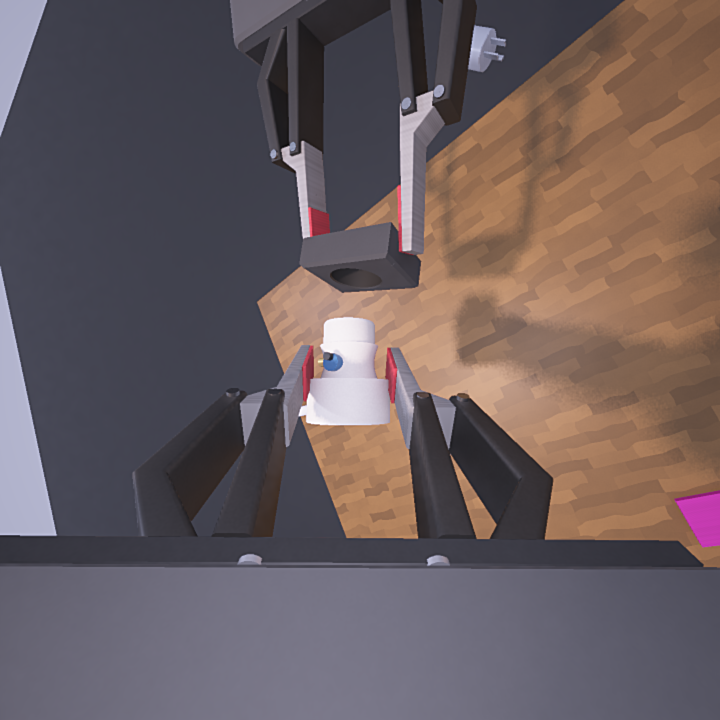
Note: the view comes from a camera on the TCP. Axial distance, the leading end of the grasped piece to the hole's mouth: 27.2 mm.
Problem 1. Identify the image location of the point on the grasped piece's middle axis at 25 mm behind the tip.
(349, 367)
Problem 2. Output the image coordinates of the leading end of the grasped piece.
(349, 323)
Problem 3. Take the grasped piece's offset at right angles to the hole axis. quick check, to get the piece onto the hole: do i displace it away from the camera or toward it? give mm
away from the camera, 2.5 mm
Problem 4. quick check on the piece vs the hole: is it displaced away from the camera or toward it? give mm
toward the camera, 2.5 mm
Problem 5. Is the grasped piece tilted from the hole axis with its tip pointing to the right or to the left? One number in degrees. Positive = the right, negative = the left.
-7
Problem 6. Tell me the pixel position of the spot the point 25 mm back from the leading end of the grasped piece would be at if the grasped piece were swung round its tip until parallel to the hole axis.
(343, 367)
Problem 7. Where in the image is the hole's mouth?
(356, 279)
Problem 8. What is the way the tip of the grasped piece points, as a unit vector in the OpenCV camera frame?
[0.01, -0.99, 0.11]
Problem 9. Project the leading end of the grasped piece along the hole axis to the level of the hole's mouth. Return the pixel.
(355, 277)
